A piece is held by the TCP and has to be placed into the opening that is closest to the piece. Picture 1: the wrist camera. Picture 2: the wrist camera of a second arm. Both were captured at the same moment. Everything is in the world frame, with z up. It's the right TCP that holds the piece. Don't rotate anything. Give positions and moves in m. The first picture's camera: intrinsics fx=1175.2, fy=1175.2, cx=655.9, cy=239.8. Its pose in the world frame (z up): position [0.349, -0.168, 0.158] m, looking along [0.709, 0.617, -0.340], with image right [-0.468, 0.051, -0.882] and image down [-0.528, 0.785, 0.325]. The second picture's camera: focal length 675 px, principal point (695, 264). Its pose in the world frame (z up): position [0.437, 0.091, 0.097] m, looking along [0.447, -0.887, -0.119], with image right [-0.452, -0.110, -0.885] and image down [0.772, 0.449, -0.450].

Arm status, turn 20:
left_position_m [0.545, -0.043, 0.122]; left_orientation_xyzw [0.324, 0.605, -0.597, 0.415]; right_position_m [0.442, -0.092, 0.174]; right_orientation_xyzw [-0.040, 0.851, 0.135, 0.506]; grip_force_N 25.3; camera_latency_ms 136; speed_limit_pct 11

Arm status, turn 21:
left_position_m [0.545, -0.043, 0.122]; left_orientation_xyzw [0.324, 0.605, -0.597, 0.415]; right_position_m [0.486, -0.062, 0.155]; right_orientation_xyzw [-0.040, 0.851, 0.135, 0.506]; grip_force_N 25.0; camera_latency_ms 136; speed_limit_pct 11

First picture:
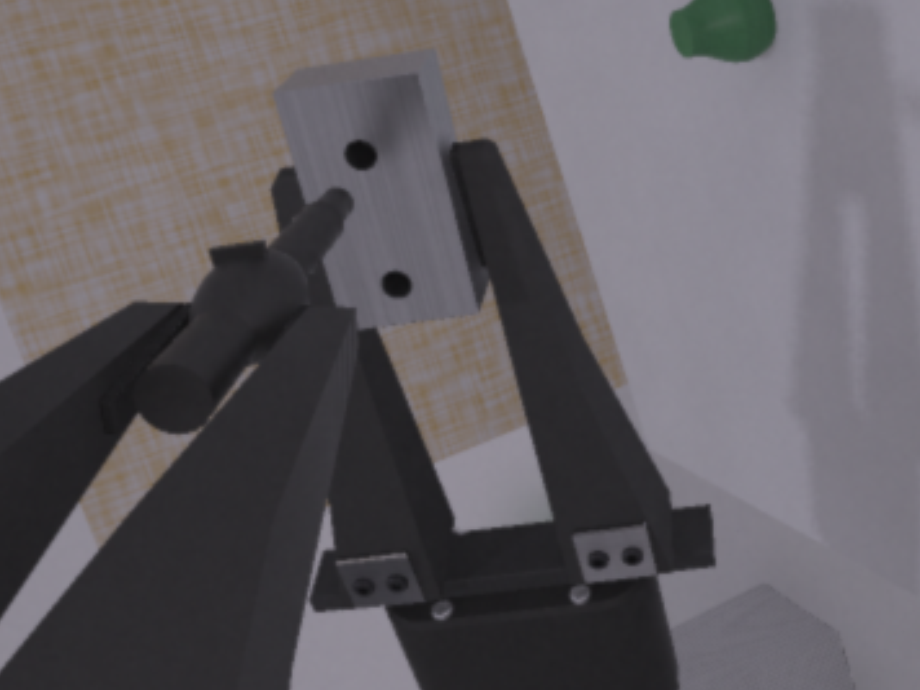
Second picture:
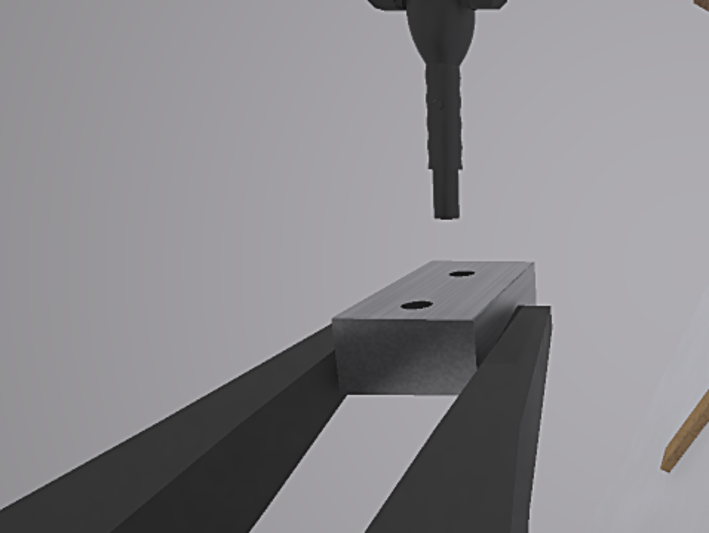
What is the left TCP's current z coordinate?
0.122 m

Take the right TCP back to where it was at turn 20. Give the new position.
[0.442, -0.092, 0.174]

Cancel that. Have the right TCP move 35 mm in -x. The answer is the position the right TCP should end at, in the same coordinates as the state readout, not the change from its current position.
[0.451, -0.062, 0.155]

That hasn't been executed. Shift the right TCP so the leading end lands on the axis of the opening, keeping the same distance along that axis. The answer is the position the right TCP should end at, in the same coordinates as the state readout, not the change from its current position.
[0.486, -0.065, 0.154]
